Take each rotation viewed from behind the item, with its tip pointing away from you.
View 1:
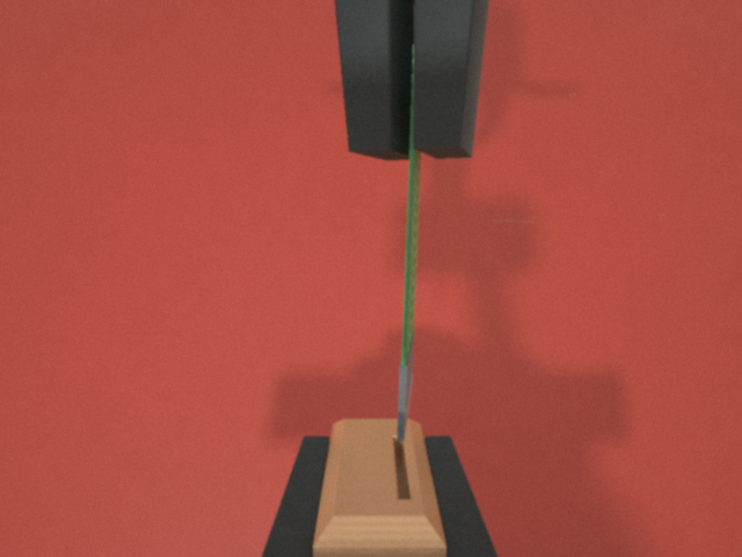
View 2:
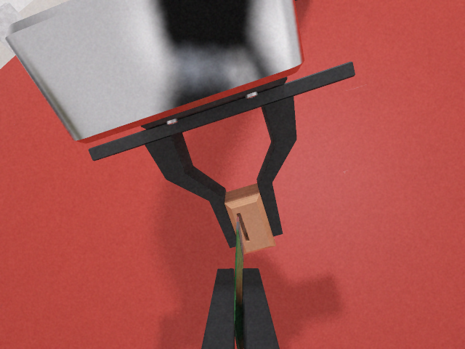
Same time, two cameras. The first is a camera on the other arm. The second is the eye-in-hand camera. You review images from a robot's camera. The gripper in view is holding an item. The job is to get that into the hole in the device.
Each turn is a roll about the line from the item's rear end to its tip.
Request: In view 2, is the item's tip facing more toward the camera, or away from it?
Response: Away

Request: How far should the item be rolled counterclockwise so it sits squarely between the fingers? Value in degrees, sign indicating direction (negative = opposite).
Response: -8
